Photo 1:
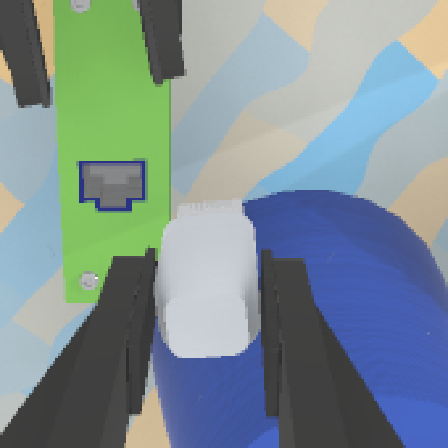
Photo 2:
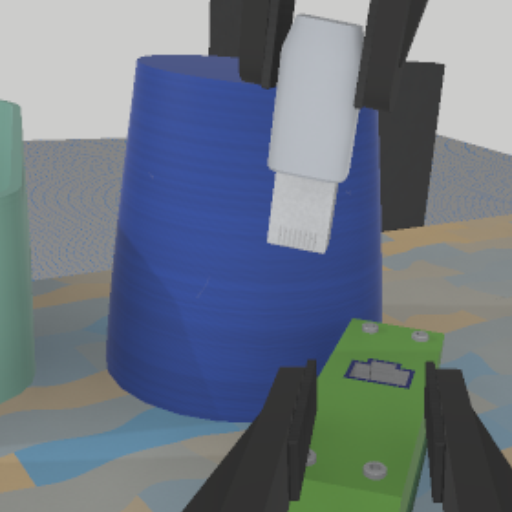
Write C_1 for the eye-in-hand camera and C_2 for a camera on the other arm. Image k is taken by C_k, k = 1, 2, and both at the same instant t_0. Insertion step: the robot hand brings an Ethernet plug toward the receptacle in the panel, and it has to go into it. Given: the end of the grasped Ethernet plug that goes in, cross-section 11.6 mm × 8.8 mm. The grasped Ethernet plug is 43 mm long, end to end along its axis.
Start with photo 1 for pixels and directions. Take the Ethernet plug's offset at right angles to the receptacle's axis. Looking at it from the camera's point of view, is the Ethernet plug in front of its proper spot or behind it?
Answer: front

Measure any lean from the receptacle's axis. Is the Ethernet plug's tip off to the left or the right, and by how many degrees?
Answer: The right, 4°

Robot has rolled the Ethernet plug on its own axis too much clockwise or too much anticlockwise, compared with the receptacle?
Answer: anticlockwise

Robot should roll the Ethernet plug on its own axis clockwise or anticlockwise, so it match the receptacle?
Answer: clockwise

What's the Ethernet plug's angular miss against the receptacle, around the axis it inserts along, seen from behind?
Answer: 6 degrees counterclockwise

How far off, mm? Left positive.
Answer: -19.4 mm

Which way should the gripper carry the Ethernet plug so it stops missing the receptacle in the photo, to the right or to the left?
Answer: It should carry it to the left.

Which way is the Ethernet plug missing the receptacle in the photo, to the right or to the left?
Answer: It's missing it to the right.
